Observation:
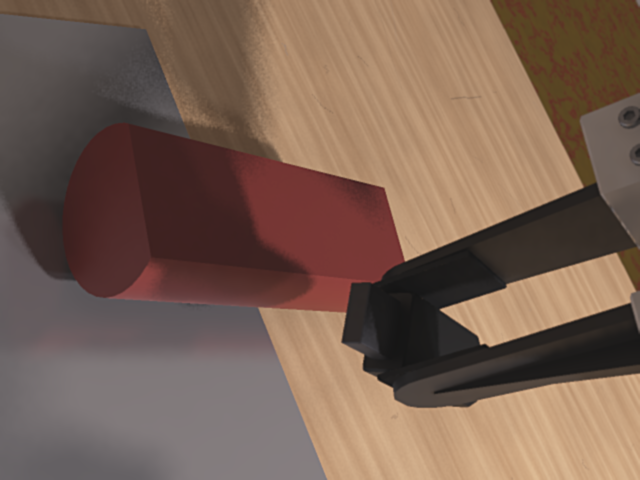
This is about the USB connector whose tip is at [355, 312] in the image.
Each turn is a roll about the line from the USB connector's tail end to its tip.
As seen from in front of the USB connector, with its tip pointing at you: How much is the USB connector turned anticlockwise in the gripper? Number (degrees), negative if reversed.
-17
